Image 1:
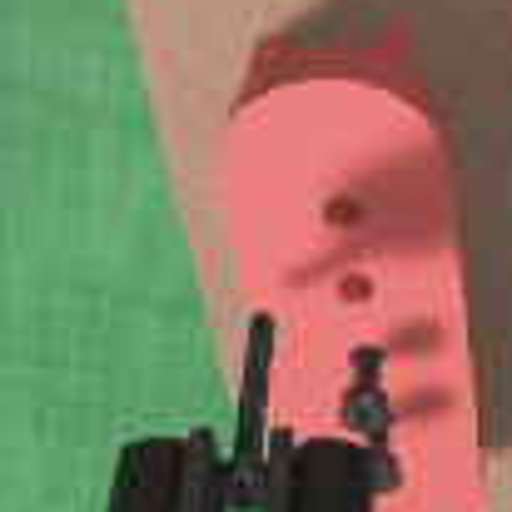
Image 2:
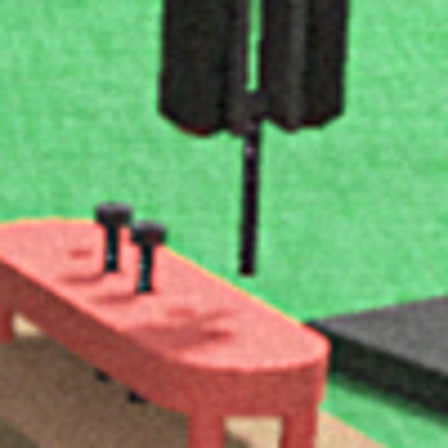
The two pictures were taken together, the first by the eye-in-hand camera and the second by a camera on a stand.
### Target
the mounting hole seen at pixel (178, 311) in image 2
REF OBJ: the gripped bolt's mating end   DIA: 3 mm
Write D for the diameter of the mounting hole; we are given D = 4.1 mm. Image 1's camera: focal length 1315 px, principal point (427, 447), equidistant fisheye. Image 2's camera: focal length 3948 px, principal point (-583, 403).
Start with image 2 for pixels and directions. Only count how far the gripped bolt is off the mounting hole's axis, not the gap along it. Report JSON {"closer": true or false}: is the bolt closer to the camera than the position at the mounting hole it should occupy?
{"closer": false}
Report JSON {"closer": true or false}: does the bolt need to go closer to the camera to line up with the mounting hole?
{"closer": true}
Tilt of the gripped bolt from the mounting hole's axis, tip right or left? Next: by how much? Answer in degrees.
right, 1°
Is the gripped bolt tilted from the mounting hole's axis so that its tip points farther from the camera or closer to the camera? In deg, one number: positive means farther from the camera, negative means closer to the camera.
2
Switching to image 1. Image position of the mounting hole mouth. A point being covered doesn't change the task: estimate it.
(356, 290)
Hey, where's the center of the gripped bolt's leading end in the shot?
(262, 320)
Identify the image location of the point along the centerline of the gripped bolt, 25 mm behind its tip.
(243, 488)
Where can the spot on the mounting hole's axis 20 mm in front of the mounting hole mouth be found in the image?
(344, 418)
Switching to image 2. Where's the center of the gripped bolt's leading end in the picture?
(247, 274)
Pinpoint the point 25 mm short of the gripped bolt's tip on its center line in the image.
(254, 100)
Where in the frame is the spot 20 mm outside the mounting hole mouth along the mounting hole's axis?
(187, 171)
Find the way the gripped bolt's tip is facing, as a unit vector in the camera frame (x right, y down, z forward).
[0.03, 0.94, 0.33]
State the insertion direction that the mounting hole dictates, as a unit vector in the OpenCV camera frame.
[0.00, 0.95, 0.30]
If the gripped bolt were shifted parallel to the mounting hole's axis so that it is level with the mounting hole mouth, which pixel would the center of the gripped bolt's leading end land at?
(245, 306)
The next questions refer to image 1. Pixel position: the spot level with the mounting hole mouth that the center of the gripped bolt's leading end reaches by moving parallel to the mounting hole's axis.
(267, 294)
